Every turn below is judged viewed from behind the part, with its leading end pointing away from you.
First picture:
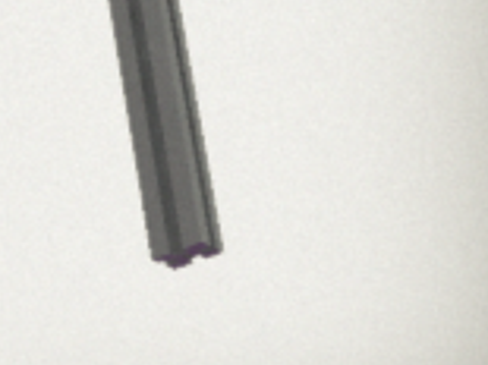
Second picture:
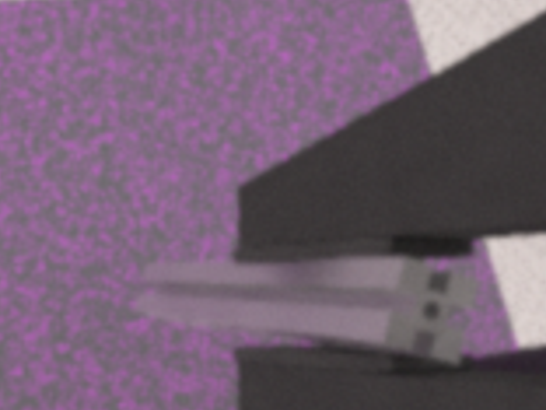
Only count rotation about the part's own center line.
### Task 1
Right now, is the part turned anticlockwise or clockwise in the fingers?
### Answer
Clockwise
